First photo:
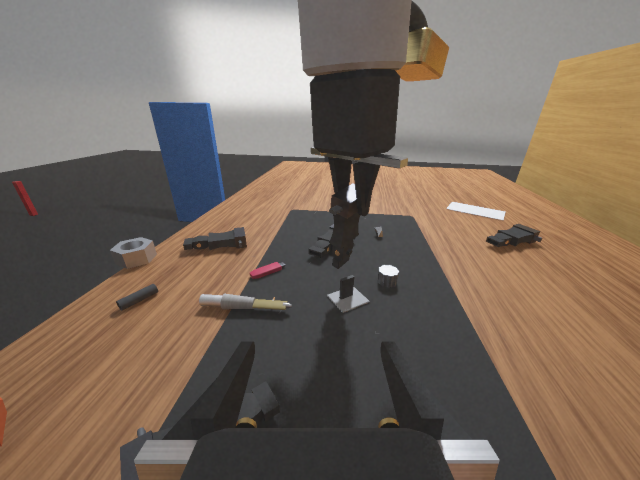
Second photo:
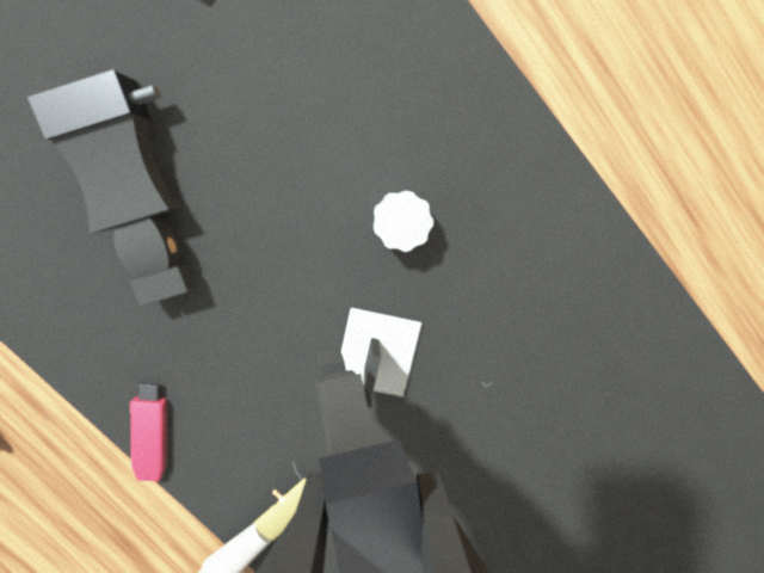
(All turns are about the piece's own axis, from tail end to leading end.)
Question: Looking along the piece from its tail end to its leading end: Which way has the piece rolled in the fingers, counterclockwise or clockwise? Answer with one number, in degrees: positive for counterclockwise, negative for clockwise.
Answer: +8

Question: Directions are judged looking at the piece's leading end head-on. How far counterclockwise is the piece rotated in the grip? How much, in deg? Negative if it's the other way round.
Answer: -8
